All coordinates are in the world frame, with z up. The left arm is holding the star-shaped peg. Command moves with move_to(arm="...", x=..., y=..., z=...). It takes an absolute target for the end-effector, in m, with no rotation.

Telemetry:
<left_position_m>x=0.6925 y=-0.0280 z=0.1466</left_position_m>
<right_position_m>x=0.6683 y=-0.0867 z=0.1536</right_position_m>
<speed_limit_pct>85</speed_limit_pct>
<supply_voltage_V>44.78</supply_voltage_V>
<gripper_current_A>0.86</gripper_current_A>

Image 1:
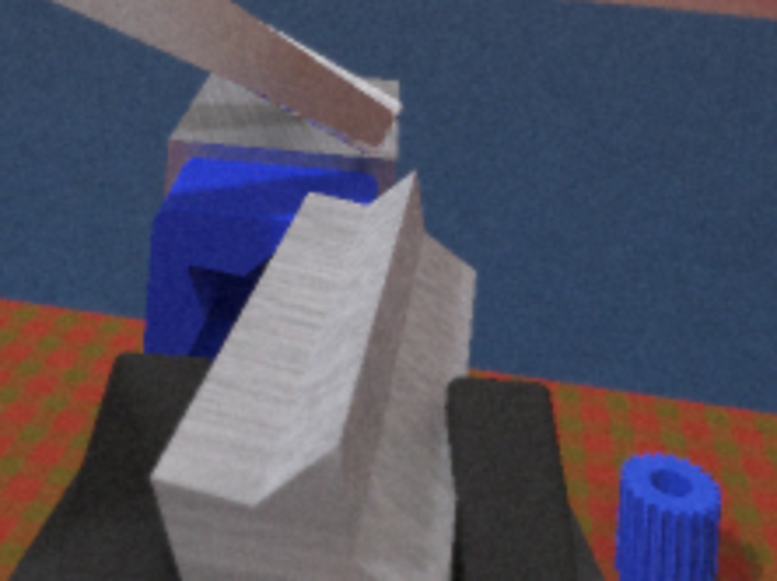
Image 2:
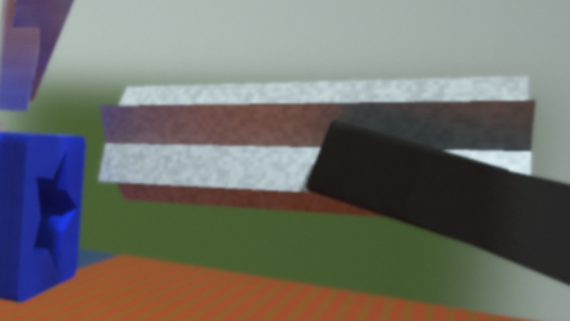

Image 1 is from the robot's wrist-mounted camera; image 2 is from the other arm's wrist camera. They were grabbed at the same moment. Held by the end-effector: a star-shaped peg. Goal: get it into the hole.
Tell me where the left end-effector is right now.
x=0.6925 y=-0.0280 z=0.1466
